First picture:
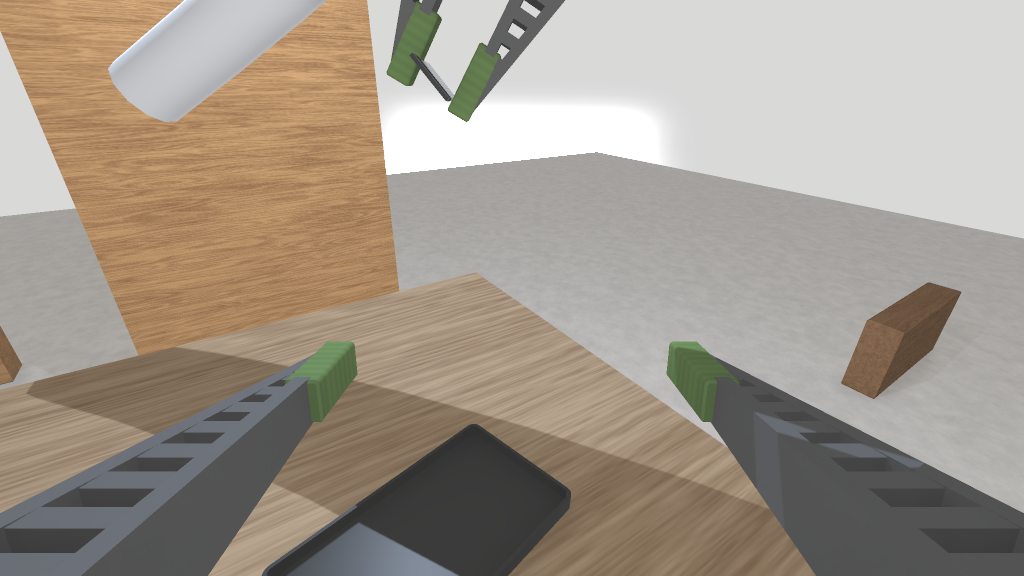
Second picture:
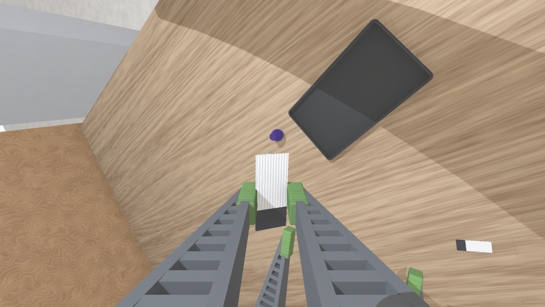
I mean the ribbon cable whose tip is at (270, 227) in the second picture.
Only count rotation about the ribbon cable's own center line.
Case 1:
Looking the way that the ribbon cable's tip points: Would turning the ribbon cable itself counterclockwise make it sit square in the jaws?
No
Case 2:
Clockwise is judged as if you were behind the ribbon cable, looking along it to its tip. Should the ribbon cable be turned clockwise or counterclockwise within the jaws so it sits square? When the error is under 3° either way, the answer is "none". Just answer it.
Clockwise
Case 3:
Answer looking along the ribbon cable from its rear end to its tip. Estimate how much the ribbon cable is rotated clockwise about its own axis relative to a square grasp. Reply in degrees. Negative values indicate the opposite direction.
-21
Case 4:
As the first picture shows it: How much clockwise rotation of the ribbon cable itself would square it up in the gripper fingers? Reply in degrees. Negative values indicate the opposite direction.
-21
